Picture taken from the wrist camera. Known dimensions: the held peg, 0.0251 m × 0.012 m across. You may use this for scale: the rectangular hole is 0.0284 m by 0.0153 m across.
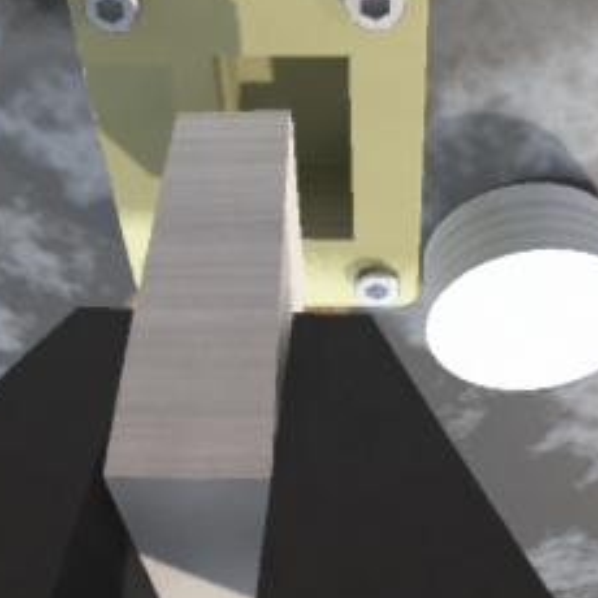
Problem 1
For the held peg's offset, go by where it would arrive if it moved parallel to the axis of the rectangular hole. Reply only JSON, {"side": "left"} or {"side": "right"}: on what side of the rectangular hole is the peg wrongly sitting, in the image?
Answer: {"side": "left"}

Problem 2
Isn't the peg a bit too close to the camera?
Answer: No

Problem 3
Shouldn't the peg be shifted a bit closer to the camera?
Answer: Yes

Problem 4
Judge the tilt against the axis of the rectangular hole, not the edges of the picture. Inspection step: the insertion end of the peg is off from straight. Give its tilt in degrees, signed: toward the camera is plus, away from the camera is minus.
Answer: -2°

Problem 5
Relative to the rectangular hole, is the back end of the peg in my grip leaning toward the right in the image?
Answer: Yes

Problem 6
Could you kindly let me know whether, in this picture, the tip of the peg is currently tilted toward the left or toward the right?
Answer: The tip is tilted toward the left.
